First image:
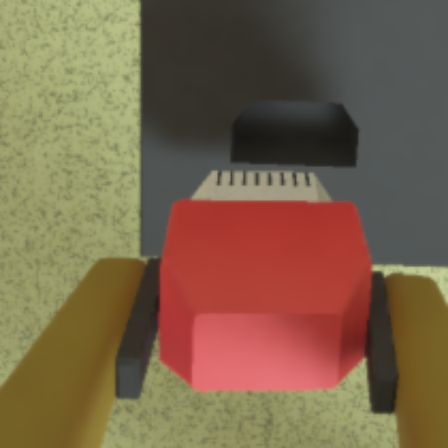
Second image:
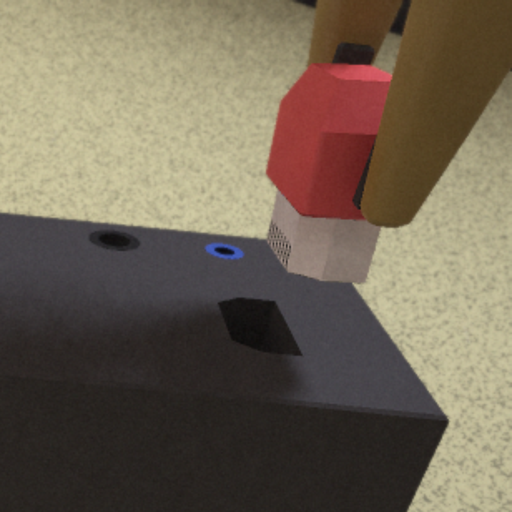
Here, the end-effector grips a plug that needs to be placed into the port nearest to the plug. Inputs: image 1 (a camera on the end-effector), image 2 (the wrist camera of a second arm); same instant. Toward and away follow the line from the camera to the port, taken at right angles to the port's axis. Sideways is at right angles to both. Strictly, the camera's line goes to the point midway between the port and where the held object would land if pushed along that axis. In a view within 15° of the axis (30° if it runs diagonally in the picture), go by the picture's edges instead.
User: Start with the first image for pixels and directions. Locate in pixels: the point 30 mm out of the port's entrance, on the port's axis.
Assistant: (298, 258)

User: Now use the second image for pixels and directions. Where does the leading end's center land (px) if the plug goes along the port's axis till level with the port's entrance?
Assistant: (284, 339)

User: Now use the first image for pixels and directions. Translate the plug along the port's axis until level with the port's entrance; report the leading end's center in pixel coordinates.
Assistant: (264, 154)

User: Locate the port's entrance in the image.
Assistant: (295, 133)

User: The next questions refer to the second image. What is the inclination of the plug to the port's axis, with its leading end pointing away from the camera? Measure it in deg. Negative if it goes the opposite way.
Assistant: -2.0

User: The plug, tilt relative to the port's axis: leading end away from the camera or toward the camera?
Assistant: Toward

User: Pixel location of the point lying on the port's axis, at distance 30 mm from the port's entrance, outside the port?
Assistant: (308, 146)

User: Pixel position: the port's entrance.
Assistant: (256, 323)

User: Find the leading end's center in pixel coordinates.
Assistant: (310, 258)

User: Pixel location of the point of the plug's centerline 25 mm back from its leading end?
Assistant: (352, 88)

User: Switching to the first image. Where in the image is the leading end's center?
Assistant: (261, 206)

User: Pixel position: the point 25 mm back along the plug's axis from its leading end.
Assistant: (266, 336)

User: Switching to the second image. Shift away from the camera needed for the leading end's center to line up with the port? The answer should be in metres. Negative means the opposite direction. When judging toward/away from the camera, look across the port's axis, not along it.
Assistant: 0.003

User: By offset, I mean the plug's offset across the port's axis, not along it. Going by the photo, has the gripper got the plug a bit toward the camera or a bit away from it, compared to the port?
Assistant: A bit toward the camera, 3 mm.

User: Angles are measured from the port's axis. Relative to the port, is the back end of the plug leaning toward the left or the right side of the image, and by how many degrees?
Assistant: Toward the left side, 3.4 degrees

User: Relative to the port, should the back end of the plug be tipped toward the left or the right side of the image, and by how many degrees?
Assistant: Toward the right side, 3.4 degrees

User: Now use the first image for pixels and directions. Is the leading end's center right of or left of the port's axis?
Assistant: Left
